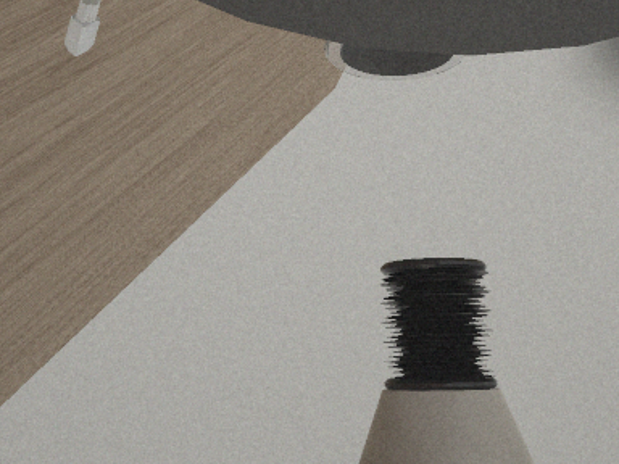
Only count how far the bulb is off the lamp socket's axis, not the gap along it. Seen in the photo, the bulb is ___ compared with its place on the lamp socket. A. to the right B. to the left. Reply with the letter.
A
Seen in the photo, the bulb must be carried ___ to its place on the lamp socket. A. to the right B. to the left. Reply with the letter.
B
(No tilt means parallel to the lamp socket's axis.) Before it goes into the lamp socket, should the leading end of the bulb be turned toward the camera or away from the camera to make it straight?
away
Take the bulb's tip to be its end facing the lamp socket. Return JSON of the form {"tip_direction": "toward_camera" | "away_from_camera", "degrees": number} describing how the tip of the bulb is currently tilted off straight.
{"tip_direction": "toward_camera", "degrees": 4}
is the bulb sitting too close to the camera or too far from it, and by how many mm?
too far from the camera, 8.8 mm
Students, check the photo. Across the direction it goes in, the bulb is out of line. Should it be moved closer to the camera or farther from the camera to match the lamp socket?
Closer
